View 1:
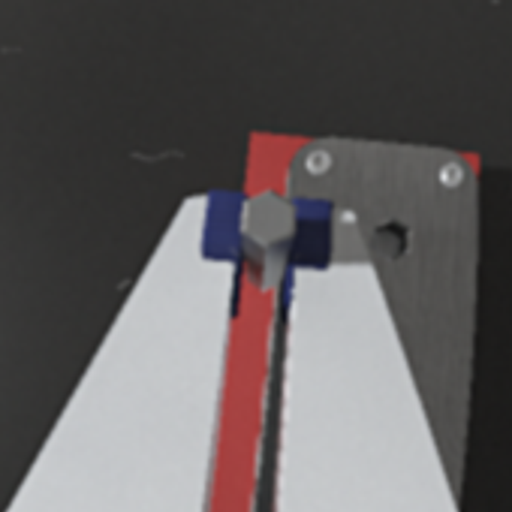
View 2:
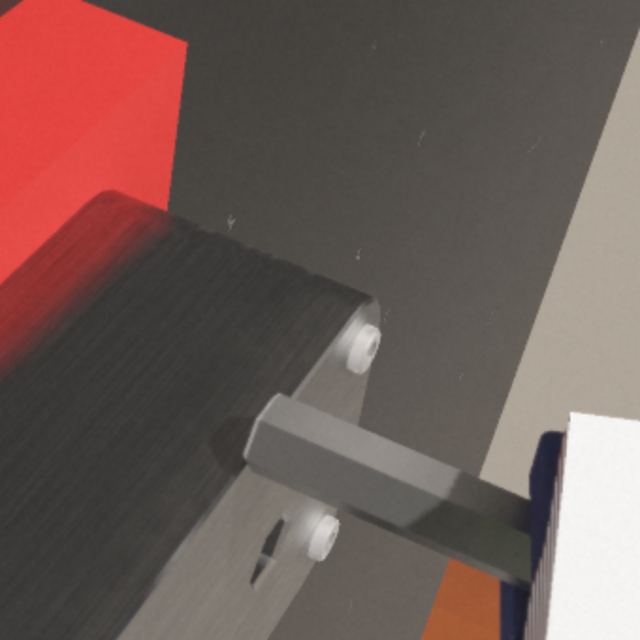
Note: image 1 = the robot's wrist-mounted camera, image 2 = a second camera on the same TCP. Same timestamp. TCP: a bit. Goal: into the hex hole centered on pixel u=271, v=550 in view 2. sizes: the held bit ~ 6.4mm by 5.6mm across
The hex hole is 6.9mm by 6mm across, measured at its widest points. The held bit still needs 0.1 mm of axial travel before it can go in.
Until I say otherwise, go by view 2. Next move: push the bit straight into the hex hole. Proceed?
No. Shift the bit 8 mm toward the bottom of the picture and 22 mm to the far side. Then slide it straight in.
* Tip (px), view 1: (264, 273)
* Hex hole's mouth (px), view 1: (392, 239)
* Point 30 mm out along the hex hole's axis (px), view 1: (435, 197)
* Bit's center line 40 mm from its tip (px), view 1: (268, 227)
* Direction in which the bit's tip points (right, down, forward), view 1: [0.01, 0.33, 0.94]
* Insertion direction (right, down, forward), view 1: [0.01, 0.33, 0.94]
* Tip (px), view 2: (260, 430)
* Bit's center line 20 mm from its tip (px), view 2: (502, 534)
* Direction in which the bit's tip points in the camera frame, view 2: [-0.92, -0.36, 0.14]
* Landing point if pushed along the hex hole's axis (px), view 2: (259, 429)
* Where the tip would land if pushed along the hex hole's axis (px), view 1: (264, 273)
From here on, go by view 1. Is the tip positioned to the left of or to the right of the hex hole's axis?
Left
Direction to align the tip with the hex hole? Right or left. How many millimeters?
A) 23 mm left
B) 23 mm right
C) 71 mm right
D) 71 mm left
B
